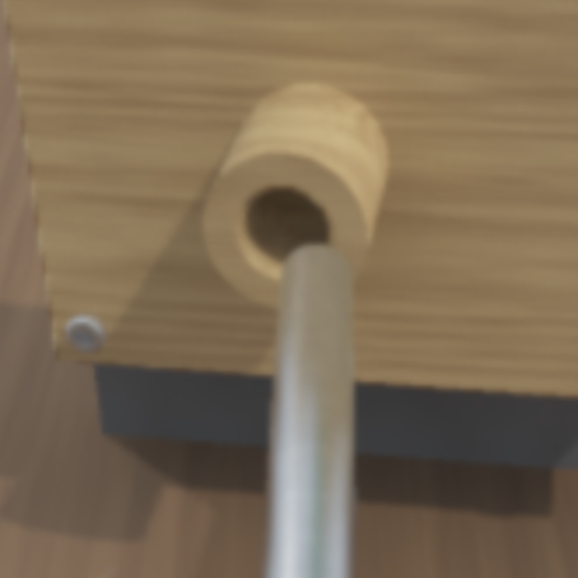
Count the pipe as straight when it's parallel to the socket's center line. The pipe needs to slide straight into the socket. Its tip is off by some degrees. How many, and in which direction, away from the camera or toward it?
3 degrees, away from the camera.

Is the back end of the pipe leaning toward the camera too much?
Yes

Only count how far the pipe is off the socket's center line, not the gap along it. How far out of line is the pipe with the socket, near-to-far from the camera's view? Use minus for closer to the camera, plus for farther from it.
-5 mm

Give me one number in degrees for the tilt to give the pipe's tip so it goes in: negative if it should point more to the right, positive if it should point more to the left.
-7°

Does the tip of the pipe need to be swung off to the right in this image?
Yes.

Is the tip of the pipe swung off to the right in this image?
No.

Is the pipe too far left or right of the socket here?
right

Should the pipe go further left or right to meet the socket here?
left

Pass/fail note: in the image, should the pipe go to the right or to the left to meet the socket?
To the left
